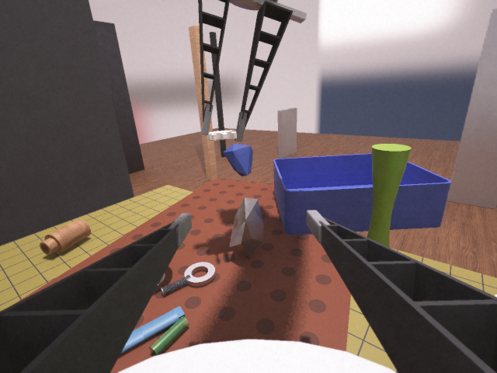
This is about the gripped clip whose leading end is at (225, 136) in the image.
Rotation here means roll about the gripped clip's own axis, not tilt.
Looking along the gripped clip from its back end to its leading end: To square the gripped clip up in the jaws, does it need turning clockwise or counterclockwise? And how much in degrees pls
16.4 degrees counterclockwise
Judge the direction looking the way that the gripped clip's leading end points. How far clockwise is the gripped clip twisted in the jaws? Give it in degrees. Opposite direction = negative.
16.4
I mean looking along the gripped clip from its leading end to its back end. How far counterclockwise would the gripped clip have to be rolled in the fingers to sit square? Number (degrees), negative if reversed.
-16.4
